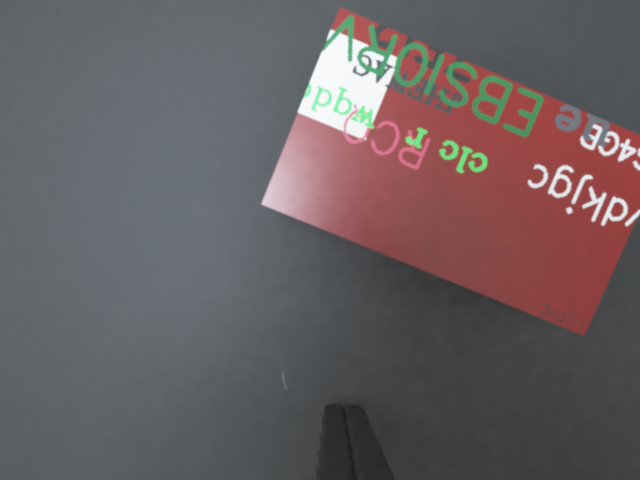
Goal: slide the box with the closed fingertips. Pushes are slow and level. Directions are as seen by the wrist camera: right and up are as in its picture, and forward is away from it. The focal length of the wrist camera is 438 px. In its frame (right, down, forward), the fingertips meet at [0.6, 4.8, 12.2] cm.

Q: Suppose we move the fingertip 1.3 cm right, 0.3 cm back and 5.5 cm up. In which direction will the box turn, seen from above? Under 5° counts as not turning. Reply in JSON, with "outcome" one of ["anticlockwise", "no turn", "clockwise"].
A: {"outcome": "clockwise"}

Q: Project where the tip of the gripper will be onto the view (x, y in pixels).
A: [390, 212]

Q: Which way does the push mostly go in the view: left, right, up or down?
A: up
